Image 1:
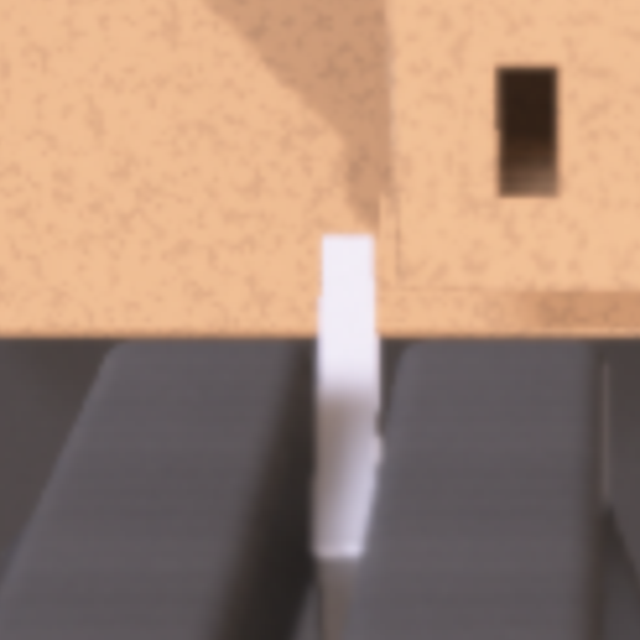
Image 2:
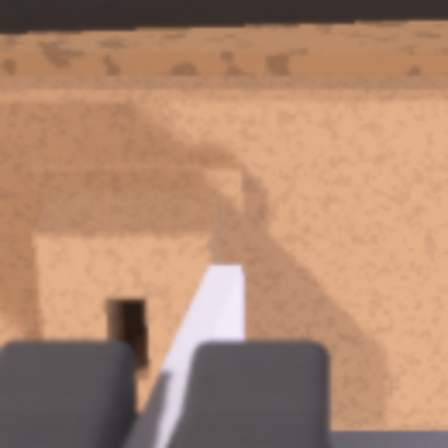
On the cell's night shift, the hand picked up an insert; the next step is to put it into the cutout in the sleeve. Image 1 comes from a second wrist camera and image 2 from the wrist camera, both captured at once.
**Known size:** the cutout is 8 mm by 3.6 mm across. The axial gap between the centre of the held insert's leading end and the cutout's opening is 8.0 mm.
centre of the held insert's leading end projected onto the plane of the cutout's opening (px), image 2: (233, 269)
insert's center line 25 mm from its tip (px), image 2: (170, 439)
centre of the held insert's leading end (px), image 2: (227, 303)

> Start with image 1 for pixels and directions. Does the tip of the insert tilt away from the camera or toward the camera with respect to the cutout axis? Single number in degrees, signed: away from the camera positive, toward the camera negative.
1.2

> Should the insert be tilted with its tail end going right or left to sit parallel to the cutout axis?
left

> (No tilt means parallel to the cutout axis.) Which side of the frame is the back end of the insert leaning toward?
Right
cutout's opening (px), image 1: (527, 131)
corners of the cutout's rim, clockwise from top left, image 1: (494, 64), (558, 64), (559, 197), (497, 197)

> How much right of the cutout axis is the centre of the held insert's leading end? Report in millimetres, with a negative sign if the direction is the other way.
-8.0

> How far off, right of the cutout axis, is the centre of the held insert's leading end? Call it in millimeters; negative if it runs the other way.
-8.0
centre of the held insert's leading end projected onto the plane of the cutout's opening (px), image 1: (363, 242)
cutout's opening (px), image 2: (127, 339)
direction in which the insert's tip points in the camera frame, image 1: [-0.10, -0.42, 0.90]

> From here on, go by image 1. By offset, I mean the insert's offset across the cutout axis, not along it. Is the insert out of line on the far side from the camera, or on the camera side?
On the far side from the camera, 8.6 mm.
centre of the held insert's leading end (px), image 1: (350, 294)
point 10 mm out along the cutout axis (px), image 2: (114, 387)
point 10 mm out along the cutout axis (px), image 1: (520, 192)
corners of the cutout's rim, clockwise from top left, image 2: (104, 298), (145, 298), (150, 380), (110, 380)
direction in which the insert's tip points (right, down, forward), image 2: [0.10, -0.42, 0.90]
